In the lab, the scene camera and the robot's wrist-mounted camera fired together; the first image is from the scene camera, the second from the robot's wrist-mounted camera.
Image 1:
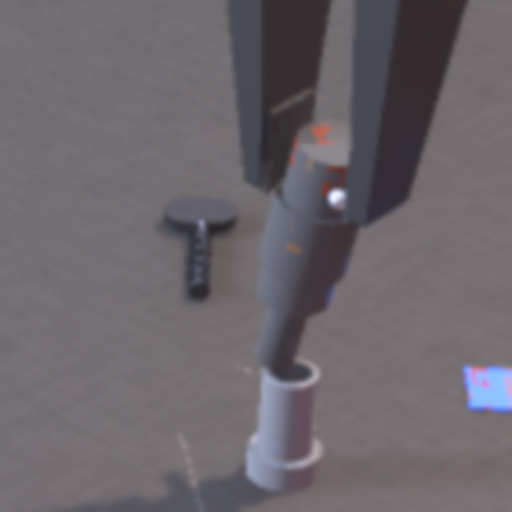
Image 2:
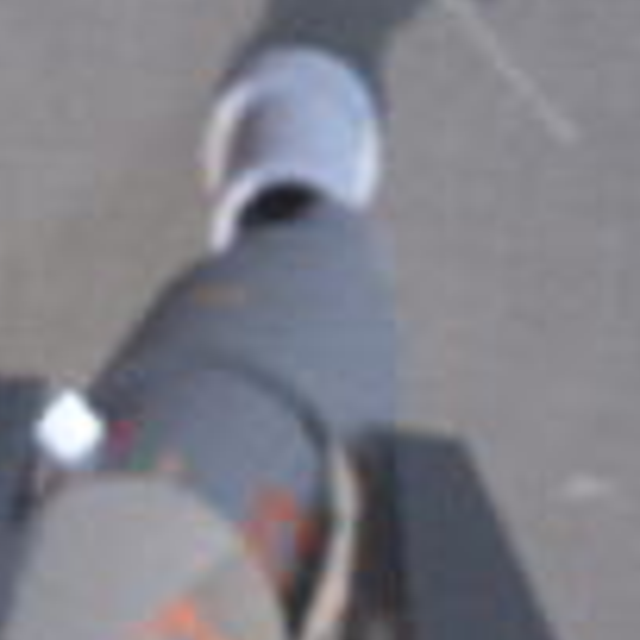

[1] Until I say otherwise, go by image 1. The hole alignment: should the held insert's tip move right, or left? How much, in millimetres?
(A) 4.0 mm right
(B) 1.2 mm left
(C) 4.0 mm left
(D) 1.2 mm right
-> A

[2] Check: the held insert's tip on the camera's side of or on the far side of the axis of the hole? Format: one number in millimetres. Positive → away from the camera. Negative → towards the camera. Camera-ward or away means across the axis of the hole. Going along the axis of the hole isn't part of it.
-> 2.3

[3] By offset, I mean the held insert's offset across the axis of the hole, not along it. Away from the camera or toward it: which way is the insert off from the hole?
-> away

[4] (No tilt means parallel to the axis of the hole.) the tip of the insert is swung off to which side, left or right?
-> left

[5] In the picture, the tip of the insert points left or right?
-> left

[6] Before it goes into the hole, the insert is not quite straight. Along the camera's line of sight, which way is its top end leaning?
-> Toward the camera

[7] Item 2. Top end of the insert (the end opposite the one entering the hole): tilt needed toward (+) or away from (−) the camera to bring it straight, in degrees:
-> -6.2°
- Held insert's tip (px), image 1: [274, 362]
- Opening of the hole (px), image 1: [291, 371]
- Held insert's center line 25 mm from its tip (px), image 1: [299, 274]
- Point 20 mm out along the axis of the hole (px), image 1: [298, 294]
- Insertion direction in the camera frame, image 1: [0.06, 0.82, 0.57]
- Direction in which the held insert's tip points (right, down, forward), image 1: [-0.07, 0.73, 0.68]
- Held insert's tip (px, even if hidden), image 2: [340, 244]
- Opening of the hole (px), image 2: [285, 237]
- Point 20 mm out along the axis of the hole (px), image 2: [278, 340]
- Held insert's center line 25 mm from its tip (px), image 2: [275, 367]
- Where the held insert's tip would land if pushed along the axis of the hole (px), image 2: [340, 241]
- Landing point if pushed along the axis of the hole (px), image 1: [273, 365]
